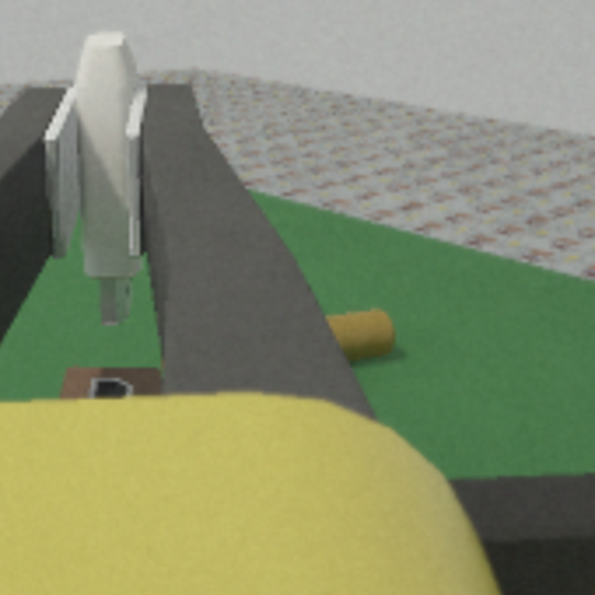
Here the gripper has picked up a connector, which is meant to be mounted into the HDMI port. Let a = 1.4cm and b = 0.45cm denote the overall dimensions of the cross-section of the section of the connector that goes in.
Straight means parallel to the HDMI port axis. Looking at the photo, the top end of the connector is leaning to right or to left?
left

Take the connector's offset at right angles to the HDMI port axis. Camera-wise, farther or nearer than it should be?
Farther

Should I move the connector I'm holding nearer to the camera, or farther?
I should move it nearer.

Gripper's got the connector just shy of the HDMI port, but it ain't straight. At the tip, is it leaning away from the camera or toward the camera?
Away

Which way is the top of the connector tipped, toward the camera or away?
toward

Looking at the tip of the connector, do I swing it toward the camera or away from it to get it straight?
Toward
